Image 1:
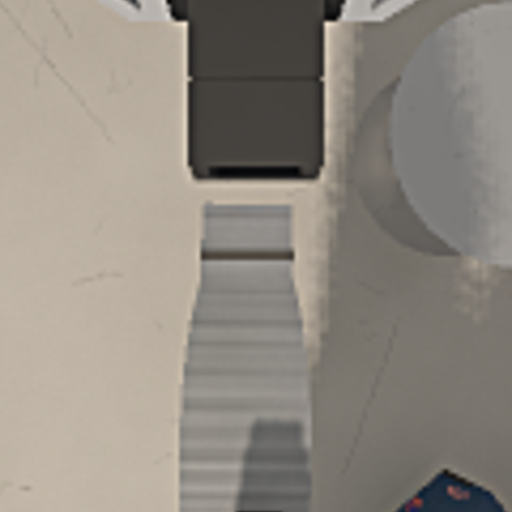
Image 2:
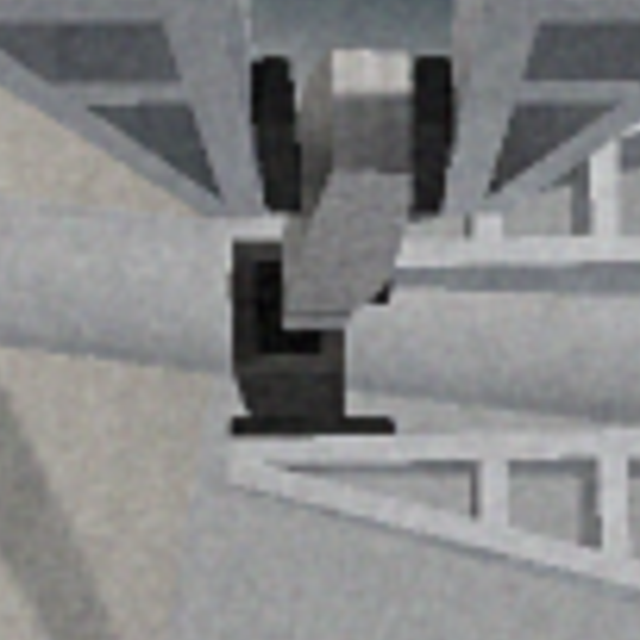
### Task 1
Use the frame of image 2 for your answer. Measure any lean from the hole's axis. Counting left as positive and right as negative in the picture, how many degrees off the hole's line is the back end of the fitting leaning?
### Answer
-7.6°

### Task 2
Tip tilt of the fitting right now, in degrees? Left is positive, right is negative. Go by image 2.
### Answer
+7.6°

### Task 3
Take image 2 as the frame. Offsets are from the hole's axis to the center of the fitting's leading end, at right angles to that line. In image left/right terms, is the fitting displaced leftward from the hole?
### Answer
No
